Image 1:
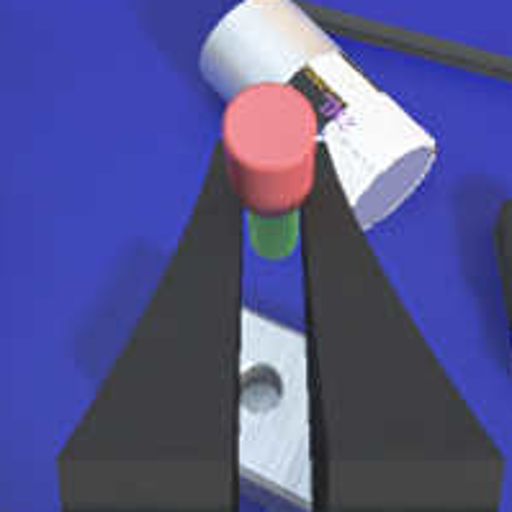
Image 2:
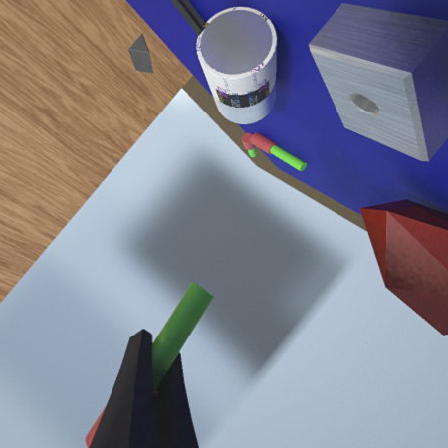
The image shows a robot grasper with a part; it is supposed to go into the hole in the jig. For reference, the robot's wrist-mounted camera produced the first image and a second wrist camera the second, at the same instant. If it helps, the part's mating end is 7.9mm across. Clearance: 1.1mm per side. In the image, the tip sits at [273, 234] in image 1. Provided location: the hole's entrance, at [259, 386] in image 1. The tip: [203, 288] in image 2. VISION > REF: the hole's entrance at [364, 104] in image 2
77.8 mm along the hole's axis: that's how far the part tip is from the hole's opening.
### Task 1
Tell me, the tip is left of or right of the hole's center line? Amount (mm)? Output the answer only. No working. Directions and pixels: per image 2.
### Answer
Left, 2.1 mm
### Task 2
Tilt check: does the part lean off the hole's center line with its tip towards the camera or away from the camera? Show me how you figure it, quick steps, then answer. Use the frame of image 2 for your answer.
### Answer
If it were straight, the part would be seen about 100° from end-on
It's seen about 91° from end-on
Its rear end leans 100 - 91 = 9° towards the camera, so its tip points away from the camera
Answer: Away
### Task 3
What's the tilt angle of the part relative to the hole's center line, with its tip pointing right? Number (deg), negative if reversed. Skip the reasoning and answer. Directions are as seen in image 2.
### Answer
-7
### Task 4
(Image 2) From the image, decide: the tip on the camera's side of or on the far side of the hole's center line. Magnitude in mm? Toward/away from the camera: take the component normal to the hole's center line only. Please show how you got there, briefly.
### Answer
Image 2: tip at [203, 288], hole at [364, 104]
Image 1: tip at [273, 234], hole at [259, 386]
Let g be the gap along the axis, d the offset away from image 2's camera, and s the offset to the right in image 2
s ≈ -2.1 mm
In image 2 it looks 70.7 mm out along the axis: 0.92 g + 0.39 d = 70.7
In image 1 it looks 22.6 mm out along the axis: 0.3 g + 0.8 d - 0.52 s = 22.6
Solving: g = 77.8 mm, d = -2.3 mm
Answer: Camera's side, 2.3 mm
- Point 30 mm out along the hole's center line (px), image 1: [258, 337]
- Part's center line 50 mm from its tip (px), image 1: [269, 132]
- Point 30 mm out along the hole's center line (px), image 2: [305, 176]
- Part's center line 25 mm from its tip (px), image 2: [157, 361]
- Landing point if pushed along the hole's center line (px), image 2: [360, 98]
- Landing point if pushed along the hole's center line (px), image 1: [272, 389]
